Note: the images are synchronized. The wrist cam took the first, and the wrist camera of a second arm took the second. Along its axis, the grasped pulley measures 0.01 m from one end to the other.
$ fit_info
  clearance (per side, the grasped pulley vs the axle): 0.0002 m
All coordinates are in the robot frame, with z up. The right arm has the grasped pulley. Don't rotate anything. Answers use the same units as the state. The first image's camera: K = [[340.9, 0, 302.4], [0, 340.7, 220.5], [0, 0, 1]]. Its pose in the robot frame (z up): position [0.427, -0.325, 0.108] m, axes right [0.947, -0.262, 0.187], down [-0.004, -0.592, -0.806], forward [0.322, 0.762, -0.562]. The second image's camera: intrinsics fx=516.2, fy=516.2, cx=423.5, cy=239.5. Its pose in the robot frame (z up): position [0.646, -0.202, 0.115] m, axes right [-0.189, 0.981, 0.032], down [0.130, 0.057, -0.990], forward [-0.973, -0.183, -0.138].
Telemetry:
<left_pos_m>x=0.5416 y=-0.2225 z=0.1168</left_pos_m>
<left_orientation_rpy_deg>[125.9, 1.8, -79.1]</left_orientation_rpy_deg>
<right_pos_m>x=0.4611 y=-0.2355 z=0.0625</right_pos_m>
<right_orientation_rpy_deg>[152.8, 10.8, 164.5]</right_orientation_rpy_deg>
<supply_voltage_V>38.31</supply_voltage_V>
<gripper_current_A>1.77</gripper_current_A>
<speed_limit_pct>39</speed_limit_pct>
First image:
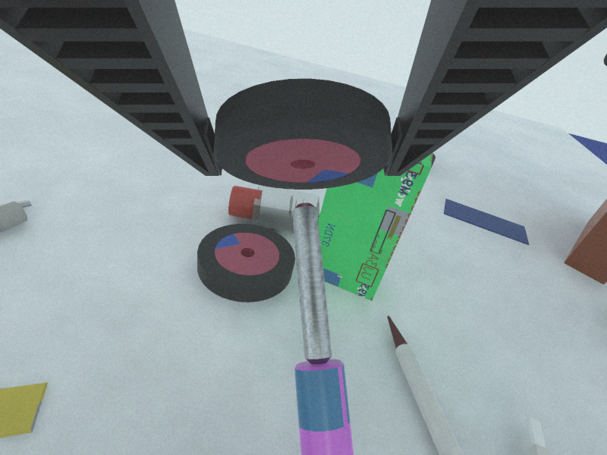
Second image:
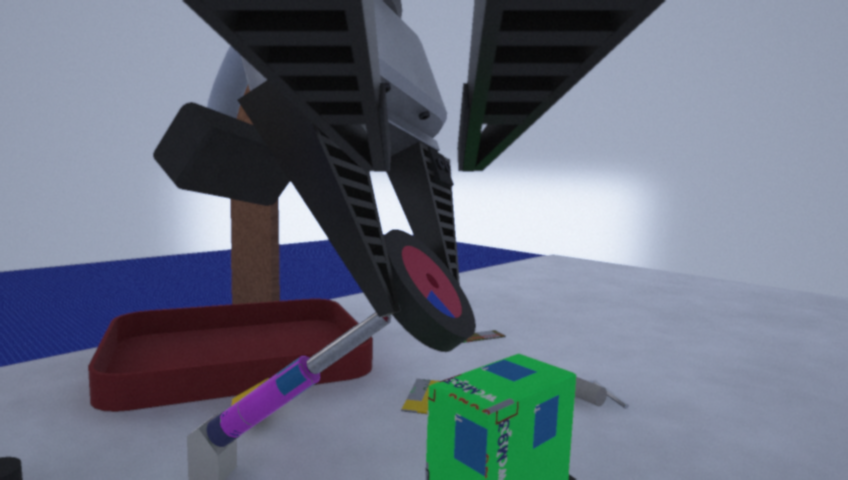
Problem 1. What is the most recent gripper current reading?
1.77 A
